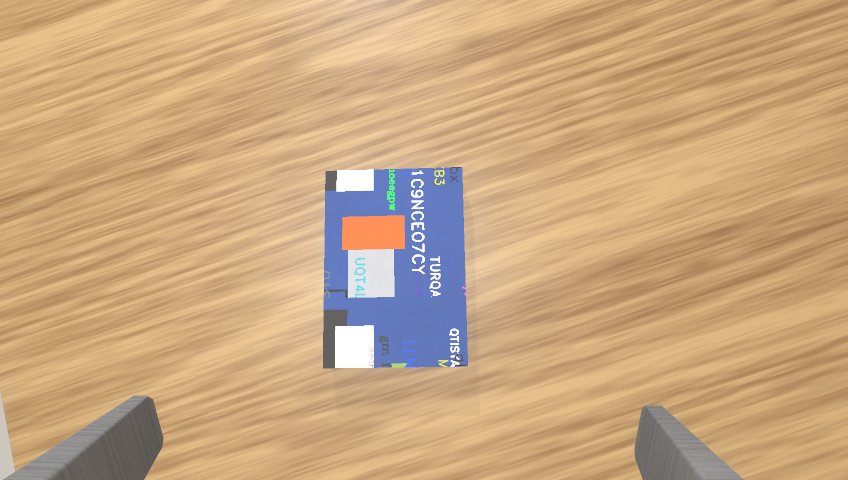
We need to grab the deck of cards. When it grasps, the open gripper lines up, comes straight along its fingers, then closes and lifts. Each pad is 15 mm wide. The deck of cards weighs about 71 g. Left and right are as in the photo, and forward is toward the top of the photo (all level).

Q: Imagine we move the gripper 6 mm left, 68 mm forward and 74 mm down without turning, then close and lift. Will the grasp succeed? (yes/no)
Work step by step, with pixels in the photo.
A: Open fingertips: [264, 204] and [538, 204]
Their height above the table: 35 mm
Way in: clear.
Between the pads: nothing. They close 16 mm short of it.
Answer: no

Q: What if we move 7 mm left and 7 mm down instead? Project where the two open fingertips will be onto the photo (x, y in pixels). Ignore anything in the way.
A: [146, 413] and [596, 422]

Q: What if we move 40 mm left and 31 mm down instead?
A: [88, 395] and [456, 402]

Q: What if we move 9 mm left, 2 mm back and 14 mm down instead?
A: [155, 416] and [579, 425]

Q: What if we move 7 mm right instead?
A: [187, 419] and [669, 429]

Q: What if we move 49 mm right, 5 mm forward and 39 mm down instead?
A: [386, 375] and [752, 381]

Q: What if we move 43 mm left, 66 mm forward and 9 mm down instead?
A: [43, 161] and [442, 160]
